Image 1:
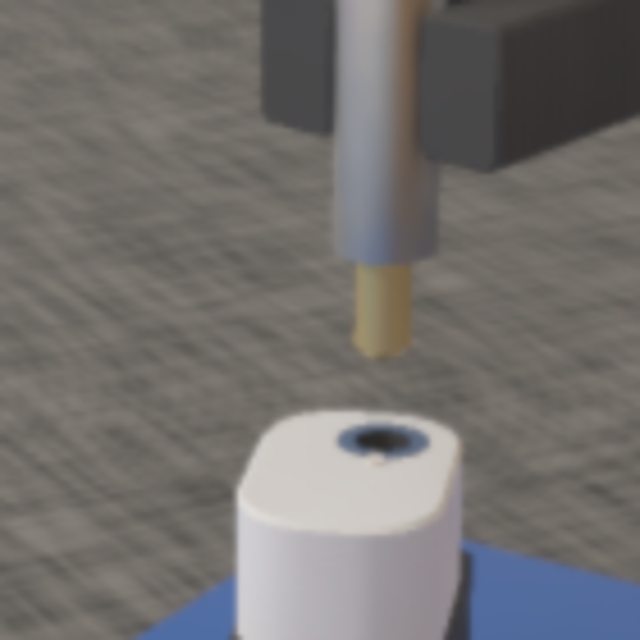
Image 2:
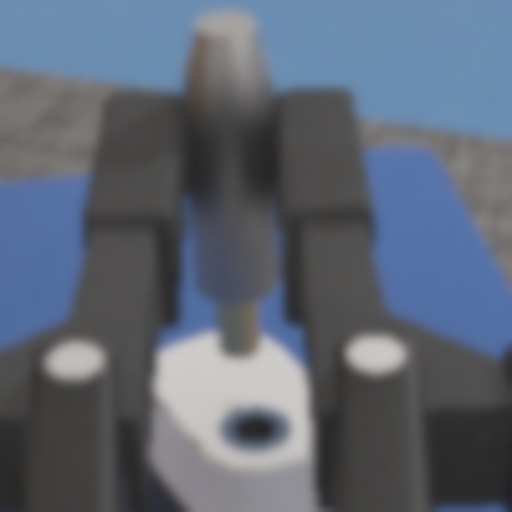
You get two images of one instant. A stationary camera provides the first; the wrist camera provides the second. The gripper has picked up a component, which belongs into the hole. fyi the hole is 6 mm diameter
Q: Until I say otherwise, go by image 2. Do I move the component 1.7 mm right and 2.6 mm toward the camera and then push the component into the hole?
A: Yes. It's already straight, so go ahead.
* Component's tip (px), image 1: [382, 352]
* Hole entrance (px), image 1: [382, 441]
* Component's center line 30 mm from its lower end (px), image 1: [388, 62]
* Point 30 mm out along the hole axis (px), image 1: [387, 160]
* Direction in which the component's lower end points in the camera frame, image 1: [0.03, 0.94, 0.33]
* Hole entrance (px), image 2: [255, 428]
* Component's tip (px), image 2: [239, 351]
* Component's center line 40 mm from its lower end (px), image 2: [226, 66]
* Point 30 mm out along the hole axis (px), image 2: [249, 235]
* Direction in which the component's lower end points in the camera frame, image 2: [0.03, 0.88, 0.46]
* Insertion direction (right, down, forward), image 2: [0.02, 0.89, 0.46]
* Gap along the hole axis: 10.9 mm
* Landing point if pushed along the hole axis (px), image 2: [241, 416]
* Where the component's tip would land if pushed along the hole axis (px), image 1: [381, 453]
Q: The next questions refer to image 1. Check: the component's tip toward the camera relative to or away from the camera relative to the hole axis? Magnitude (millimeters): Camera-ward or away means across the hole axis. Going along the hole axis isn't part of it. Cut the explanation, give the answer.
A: Toward, 3.2 mm
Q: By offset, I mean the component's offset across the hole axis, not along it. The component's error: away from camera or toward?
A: Toward the camera.
